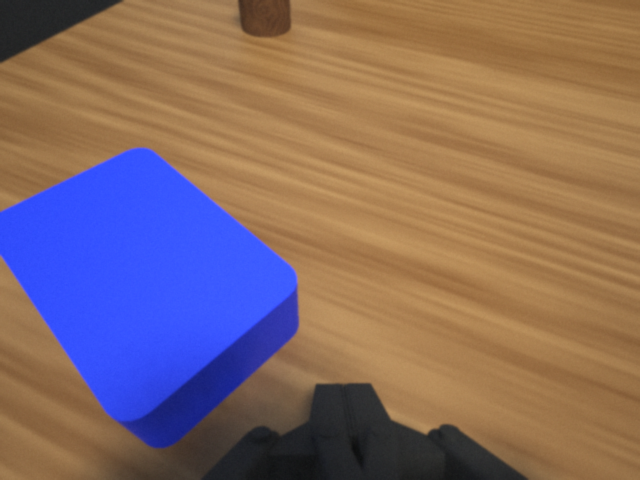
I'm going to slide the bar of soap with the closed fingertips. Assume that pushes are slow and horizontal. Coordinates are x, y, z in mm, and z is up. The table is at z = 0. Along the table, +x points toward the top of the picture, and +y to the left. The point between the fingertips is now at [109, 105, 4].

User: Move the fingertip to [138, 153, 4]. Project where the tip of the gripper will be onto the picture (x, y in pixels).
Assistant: [203, 314]

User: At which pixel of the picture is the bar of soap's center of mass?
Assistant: [148, 274]

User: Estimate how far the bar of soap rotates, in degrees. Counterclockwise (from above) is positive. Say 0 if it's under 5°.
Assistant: 0

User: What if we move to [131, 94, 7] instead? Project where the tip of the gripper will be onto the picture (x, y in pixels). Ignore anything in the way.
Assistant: [376, 328]

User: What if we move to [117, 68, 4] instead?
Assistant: [459, 376]
